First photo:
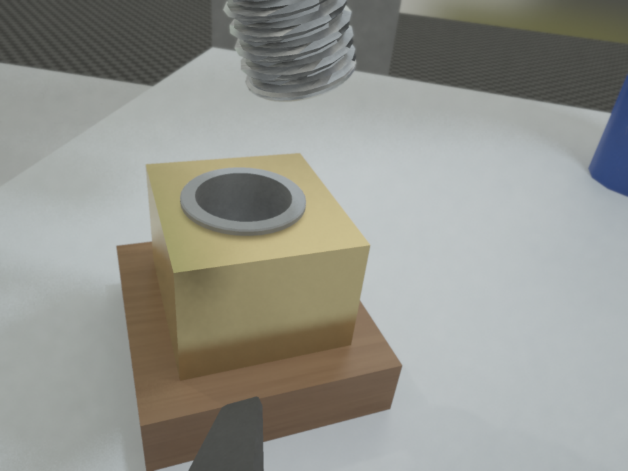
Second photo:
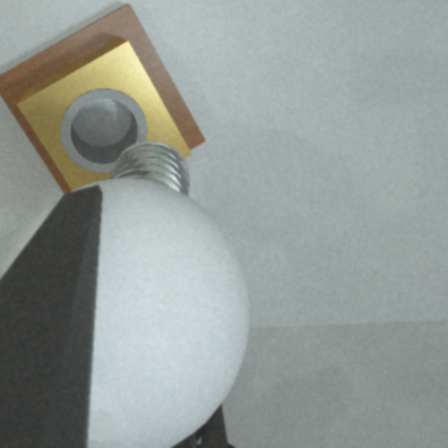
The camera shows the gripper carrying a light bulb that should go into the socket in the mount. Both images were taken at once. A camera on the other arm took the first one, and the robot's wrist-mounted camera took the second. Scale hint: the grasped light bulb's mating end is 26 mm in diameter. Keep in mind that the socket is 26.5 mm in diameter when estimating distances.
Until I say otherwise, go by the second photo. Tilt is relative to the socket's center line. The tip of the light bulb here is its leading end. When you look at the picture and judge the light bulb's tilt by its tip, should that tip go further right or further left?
The tip should go further left.
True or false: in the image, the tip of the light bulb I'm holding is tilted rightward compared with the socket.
True
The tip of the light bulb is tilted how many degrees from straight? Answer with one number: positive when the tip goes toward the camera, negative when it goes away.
+7°
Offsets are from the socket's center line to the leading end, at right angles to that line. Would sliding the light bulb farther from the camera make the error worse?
Yes
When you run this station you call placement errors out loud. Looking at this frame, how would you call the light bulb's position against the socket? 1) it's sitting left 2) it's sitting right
2
